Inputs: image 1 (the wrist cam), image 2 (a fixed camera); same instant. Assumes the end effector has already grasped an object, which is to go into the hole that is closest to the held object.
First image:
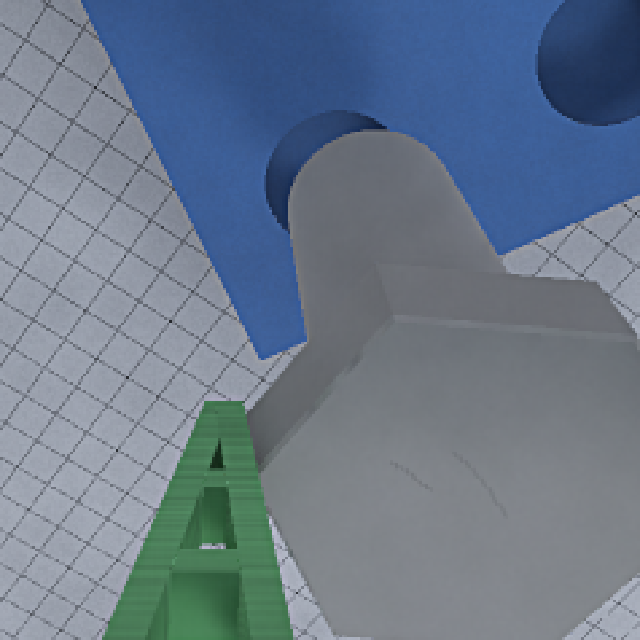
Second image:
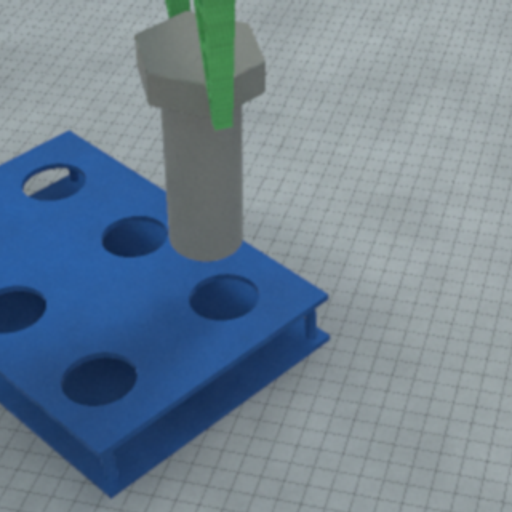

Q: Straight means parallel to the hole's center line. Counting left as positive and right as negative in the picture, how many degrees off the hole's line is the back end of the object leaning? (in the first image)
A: 4°
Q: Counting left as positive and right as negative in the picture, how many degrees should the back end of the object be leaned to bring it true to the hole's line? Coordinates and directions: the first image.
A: -4°
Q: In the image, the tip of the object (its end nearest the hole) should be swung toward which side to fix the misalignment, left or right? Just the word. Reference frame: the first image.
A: left
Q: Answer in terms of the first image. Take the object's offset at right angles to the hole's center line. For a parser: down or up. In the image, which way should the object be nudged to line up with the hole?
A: down
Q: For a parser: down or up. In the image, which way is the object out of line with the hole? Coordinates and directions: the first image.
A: up
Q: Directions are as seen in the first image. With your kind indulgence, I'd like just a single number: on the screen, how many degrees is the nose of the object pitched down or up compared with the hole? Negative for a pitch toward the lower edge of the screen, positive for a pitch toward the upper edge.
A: +3°
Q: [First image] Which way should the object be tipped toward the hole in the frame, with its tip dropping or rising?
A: dropping
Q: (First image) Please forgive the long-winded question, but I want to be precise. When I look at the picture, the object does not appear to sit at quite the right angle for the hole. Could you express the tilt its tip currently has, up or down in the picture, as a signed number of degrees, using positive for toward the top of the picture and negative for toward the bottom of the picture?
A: +3°
